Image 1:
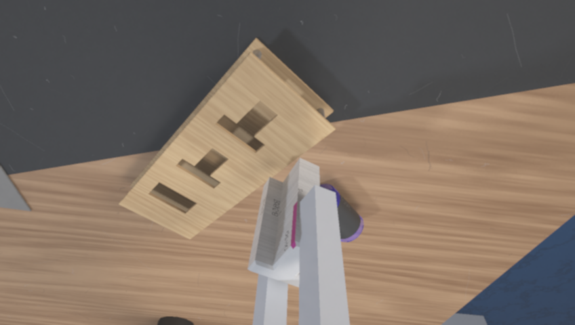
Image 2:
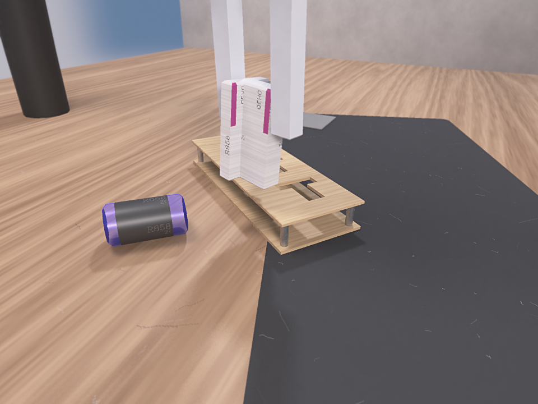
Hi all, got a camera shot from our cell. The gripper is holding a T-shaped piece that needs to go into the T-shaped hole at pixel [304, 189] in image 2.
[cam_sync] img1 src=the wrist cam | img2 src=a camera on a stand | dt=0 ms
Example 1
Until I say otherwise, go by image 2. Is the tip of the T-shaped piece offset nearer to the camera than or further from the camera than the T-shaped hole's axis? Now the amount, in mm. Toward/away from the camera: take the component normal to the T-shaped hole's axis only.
nearer, 18.2 mm
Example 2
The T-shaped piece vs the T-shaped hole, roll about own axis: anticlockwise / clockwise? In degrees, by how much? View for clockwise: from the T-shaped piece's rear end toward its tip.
anticlockwise, 17 degrees
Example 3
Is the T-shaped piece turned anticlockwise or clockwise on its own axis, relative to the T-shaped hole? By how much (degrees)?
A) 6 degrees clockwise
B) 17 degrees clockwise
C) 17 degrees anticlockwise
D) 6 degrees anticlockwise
C
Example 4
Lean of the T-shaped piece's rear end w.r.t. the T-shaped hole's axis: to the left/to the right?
right
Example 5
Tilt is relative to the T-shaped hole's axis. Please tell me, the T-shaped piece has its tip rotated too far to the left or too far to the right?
Too far to the left.
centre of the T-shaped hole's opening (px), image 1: [251, 124]
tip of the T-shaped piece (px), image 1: [297, 178]
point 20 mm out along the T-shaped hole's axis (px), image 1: [246, 146]
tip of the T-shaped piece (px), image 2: [253, 179]
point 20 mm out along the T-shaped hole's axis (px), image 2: [306, 161]
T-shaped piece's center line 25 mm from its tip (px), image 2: [256, 139]
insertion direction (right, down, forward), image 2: [-0.02, 0.88, 0.48]
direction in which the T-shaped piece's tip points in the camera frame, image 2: [-0.08, 0.87, 0.48]
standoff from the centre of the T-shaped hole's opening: 14.6 mm
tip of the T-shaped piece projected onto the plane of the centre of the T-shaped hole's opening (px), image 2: [253, 200]
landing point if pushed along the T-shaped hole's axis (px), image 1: [297, 161]
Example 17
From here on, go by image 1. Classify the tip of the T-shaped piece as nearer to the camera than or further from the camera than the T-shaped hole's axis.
further
